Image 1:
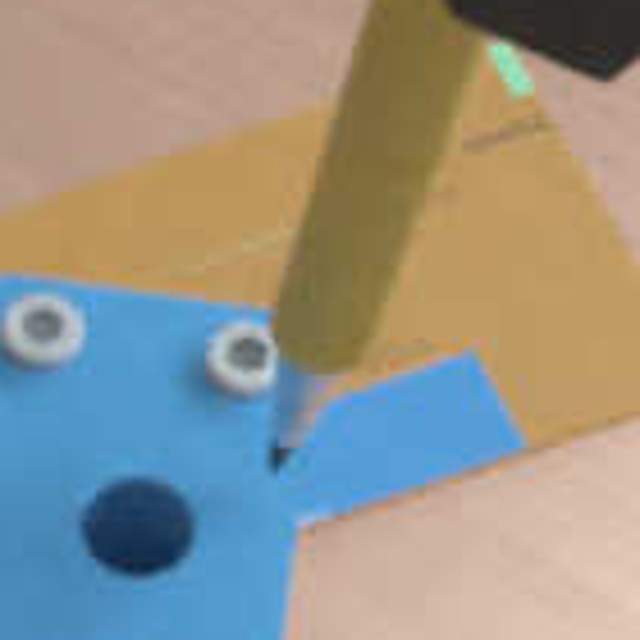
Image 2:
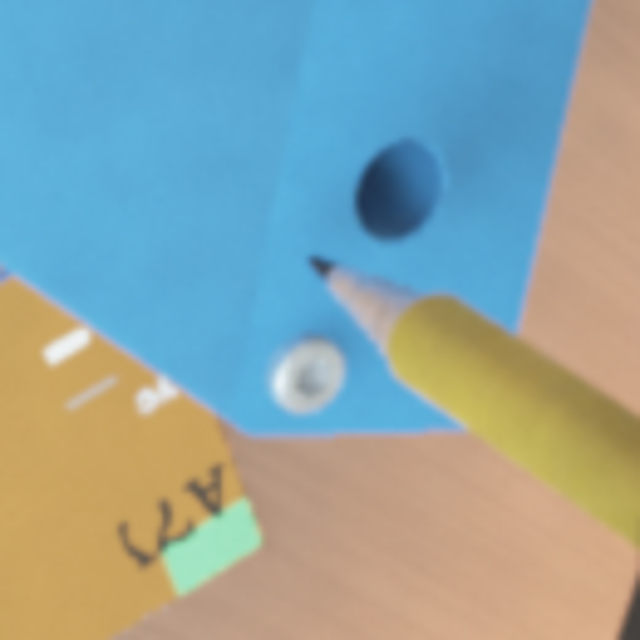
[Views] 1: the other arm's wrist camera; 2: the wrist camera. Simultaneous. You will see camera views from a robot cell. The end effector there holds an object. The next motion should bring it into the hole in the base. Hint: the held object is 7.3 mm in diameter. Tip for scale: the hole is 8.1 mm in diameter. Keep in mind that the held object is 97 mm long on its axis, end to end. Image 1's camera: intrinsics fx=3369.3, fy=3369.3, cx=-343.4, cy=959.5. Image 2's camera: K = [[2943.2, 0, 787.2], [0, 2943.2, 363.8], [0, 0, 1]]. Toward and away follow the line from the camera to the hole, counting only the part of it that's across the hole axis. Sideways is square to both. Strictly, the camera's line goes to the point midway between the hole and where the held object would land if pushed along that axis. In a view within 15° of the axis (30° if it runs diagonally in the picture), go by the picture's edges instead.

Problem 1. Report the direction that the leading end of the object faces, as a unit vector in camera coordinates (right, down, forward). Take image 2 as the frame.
[-0.61, -0.36, 0.71]
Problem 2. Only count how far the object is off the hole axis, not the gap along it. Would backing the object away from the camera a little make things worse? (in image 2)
No
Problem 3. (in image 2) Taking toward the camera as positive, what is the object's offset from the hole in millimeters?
6.5 mm
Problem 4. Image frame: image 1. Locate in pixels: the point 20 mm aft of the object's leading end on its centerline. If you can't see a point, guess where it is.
(329, 307)
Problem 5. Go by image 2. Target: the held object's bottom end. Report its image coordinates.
(311, 259)
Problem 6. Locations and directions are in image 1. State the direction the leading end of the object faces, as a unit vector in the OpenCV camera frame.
[-0.02, 0.40, 0.91]
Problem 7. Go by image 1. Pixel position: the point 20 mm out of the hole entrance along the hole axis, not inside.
(163, 373)
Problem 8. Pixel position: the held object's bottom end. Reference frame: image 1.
(274, 468)
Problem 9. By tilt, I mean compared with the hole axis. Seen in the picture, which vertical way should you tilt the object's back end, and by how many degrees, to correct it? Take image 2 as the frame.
Up, 2°
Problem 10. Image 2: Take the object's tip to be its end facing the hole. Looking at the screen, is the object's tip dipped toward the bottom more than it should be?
No
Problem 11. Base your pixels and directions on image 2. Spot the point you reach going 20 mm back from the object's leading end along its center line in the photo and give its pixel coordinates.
(450, 353)
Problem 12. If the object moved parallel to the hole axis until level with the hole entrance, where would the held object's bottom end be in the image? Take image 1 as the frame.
(269, 488)
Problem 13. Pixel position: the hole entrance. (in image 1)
(137, 526)
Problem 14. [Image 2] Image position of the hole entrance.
(401, 191)
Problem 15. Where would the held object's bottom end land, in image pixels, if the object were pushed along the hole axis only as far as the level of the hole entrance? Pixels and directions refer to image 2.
(292, 247)
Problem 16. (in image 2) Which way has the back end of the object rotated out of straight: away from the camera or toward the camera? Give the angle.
Toward the camera, 3°
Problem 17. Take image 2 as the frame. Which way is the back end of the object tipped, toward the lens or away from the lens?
Toward the lens
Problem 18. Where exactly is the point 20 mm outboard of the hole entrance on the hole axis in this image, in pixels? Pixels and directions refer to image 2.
(554, 274)
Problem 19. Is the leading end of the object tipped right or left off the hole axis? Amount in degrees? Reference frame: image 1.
3 degrees left
